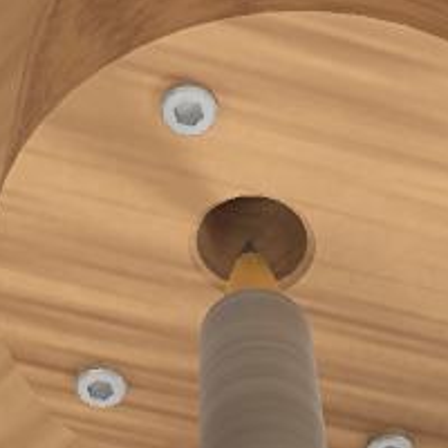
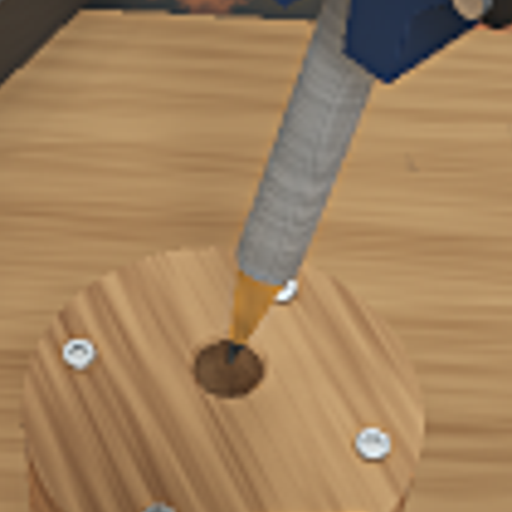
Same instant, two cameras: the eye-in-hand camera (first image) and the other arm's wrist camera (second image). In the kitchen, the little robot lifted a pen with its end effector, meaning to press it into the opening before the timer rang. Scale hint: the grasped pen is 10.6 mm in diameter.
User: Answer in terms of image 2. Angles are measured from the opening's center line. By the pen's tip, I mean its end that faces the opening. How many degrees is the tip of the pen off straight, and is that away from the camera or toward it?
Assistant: 8.9°, toward the camera

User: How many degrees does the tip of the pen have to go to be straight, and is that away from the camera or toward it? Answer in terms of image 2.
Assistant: 8.9°, away from the camera

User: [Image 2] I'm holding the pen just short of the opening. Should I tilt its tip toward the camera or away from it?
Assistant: Away from the camera.

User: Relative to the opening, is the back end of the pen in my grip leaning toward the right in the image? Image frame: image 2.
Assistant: Yes
